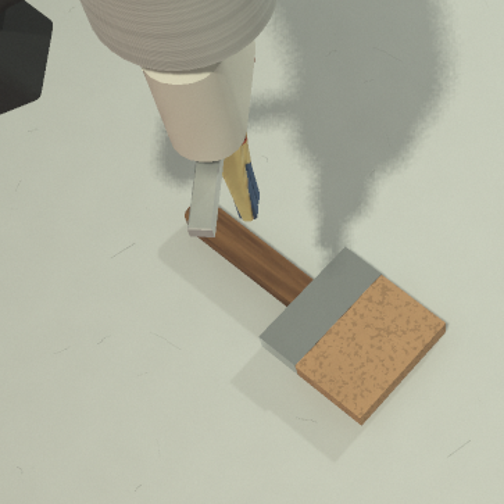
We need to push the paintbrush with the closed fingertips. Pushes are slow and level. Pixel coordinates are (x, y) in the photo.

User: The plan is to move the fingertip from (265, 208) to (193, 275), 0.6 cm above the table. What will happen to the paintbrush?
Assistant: It slides, and turns counterclockwise by about 25° (seen from above).
